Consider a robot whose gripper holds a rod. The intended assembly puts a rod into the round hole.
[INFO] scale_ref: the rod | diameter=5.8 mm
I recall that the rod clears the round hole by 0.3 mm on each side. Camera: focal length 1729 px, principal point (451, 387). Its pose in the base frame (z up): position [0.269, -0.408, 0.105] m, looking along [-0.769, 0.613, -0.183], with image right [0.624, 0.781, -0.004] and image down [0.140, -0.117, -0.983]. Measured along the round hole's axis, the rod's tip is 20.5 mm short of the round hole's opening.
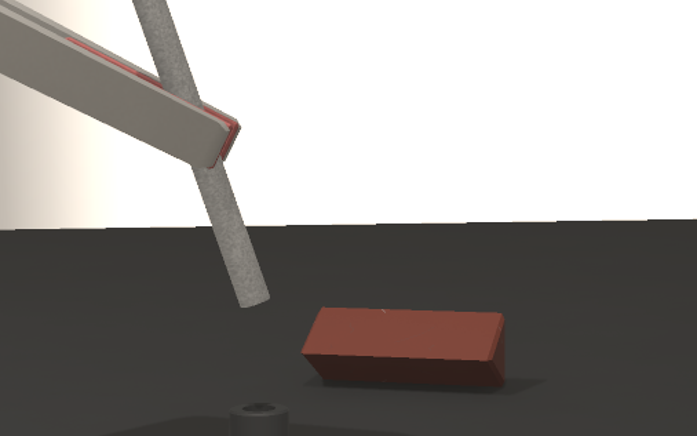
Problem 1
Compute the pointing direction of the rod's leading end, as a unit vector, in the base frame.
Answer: [0.14, 0.27, -0.95]
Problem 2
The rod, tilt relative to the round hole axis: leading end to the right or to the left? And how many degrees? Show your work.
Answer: Leading end at (255, 302)
50 mm back along its center line: (163, 42)
If it were straight, that would be at (248, 28)
The difference has a component of 85.2 px to the left
At about 5.59 px/mm, that's 85.2 / 5.59 = 15.2 mm
Its back end leans asin(15.2 / 50) = 18° that way, so its leading end points to the right
Answer: Right, 18 degrees
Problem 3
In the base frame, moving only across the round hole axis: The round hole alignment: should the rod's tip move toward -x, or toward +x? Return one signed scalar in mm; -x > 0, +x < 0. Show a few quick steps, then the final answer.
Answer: Move to the right ≈ 0.1 mm, along [0.53, 0.85, 0.00]
Move away from the viewer ≈ 2.2 mm, along [-0.85, 0.53, 0.00]
x: 0.1 × 0.53 + 2.2 × -0.85 = -1.8 mm
Answer: 1.8
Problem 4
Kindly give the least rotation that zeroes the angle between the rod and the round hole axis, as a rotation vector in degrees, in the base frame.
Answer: [-16, 8, 0]
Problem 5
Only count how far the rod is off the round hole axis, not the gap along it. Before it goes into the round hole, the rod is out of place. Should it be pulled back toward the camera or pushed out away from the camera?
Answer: Pushed out
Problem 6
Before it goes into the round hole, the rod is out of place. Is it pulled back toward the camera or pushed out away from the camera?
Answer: Pulled back
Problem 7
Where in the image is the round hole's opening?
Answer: (258, 408)
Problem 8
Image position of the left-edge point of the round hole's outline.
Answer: (241, 408)
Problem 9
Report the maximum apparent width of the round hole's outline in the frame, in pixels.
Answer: 34 px
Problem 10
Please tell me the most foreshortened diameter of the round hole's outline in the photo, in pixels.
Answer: 6 px
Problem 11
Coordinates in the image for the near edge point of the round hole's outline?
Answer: (259, 411)
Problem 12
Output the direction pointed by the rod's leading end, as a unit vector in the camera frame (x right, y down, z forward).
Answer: [0.30, 0.92, 0.23]
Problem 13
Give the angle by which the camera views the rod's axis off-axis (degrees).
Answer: 81 degrees
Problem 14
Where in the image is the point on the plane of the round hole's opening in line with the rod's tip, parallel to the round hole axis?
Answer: (258, 410)
